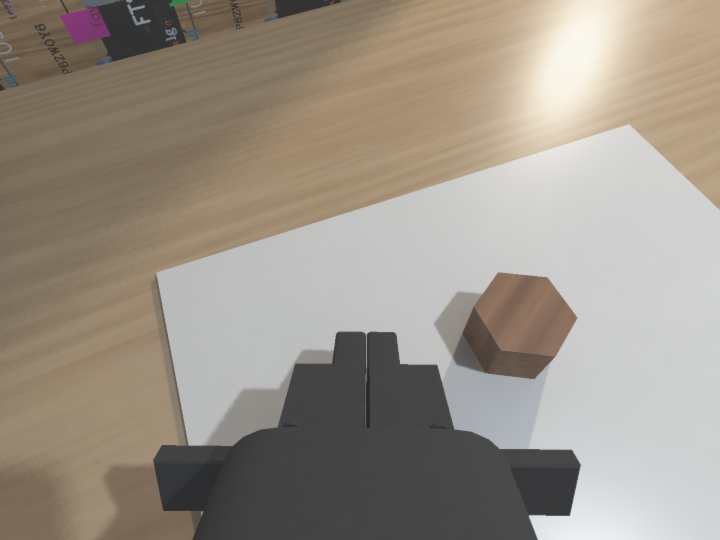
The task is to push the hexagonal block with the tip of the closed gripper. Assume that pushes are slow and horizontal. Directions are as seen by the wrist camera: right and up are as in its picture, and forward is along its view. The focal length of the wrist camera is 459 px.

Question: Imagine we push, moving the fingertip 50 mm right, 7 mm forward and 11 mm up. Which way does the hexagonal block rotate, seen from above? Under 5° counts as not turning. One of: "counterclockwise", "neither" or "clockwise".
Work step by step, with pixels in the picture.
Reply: The push goes from [366, 357] to [497, 324].
In the picture, it goes mostly right.
The center of mass is at [516, 325]. Projected to the push's height, it's at [520, 318].
The push's line passes through the center of mass.
Pushing right, through the center of mass, slides it with almost no turn.
Answer: neither

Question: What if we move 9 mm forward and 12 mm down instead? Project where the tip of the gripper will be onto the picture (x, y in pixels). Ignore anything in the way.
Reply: [365, 385]

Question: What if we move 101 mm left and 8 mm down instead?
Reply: [91, 378]
